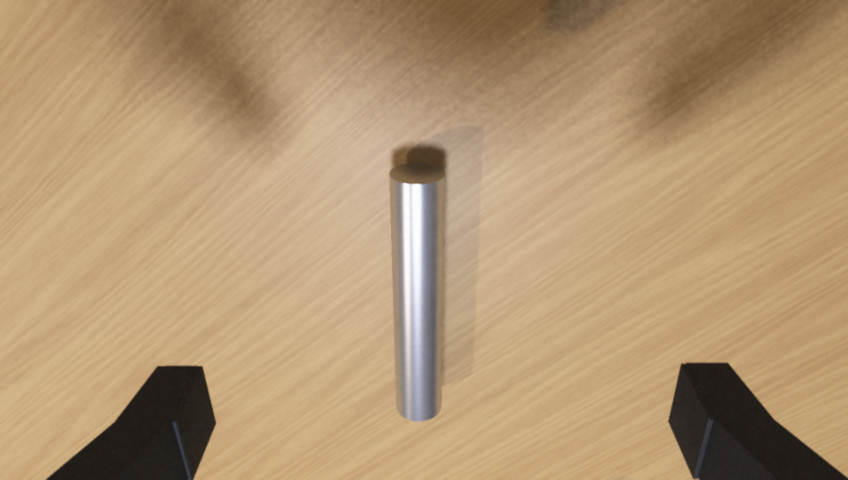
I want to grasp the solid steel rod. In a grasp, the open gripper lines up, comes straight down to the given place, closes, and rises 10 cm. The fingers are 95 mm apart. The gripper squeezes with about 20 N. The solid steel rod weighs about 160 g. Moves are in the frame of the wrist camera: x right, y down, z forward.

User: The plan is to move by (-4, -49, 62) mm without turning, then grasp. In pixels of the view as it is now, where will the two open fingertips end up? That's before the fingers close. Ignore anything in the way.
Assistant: (266, 183) and (580, 179)

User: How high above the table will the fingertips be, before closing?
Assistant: 8 mm

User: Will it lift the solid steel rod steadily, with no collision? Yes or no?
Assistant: Yes

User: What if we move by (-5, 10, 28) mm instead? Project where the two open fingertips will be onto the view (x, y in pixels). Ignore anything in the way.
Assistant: (229, 409) and (611, 407)

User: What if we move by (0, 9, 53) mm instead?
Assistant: (270, 381) and (602, 379)
